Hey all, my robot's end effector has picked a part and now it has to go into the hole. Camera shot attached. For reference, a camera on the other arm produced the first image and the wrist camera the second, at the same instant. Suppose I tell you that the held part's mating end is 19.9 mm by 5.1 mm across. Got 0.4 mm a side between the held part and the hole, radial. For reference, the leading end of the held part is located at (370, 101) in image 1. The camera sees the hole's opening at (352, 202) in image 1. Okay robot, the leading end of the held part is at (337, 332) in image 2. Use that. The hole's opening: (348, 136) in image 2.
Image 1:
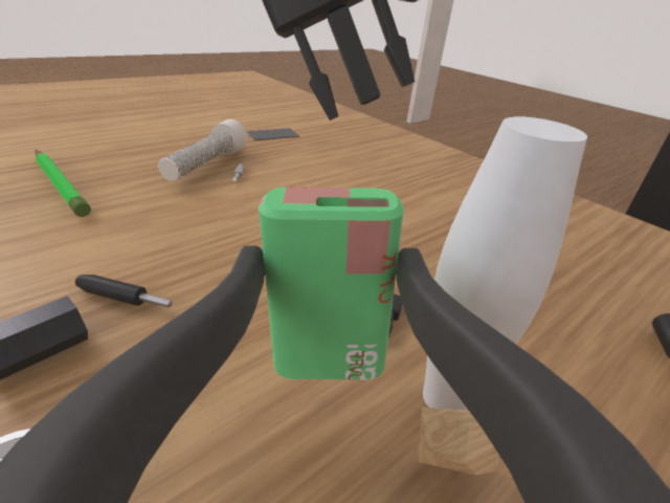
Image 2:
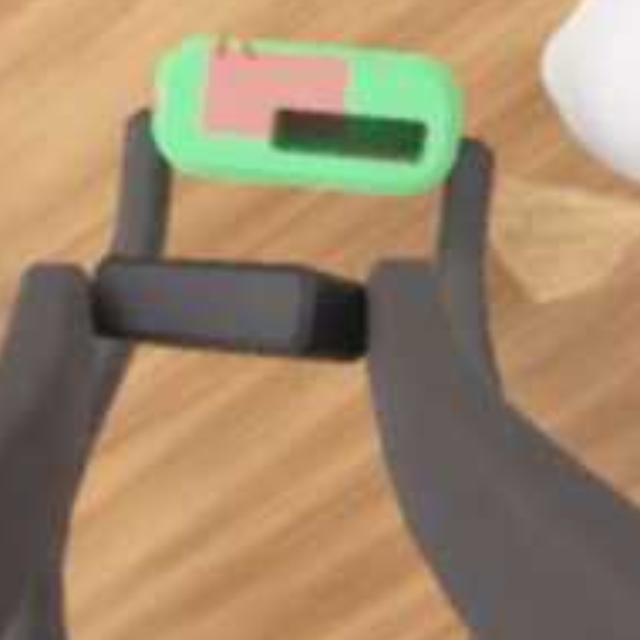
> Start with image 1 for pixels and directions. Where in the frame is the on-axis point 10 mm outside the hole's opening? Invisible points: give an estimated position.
(354, 168)
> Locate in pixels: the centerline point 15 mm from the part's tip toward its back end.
(341, 23)
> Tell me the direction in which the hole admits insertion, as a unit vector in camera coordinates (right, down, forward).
[-0.02, 0.84, 0.55]
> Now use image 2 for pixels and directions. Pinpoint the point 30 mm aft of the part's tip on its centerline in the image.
(202, 303)
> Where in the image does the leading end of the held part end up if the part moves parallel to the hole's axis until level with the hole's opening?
(344, 285)
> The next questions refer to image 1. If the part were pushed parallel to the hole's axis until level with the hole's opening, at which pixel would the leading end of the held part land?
(362, 239)
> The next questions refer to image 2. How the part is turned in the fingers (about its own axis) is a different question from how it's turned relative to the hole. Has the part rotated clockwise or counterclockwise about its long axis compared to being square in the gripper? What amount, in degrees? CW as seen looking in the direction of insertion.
clockwise, 8°
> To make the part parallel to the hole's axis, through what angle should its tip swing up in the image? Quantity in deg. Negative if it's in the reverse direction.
15
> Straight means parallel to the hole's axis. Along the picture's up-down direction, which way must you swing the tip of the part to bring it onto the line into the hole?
Upward
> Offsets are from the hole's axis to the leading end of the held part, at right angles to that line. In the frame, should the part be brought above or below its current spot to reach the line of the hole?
Above
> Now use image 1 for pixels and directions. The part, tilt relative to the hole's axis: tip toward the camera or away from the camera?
toward
